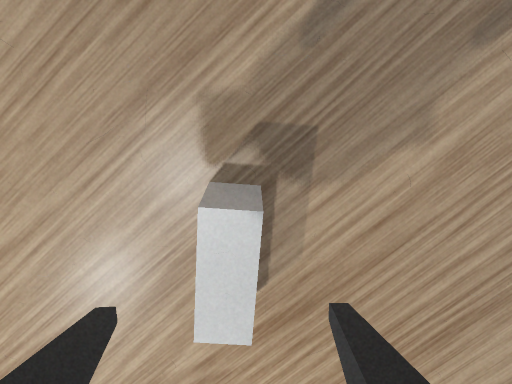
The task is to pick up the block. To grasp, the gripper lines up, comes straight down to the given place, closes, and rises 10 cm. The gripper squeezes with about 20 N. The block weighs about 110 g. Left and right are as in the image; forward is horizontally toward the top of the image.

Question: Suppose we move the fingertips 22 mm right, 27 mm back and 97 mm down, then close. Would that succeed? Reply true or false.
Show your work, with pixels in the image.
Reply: Open fingertips: (215, 253) and (328, 251)
Their height above the table: 14 mm
Way in: a finger hits the block at (209, 287).
Answer: false

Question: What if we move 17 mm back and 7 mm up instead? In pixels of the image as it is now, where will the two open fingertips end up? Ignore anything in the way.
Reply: (114, 373) and (330, 369)

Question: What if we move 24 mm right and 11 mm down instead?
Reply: (194, 293) and (387, 290)

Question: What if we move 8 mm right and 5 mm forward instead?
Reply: (141, 300) and (355, 296)
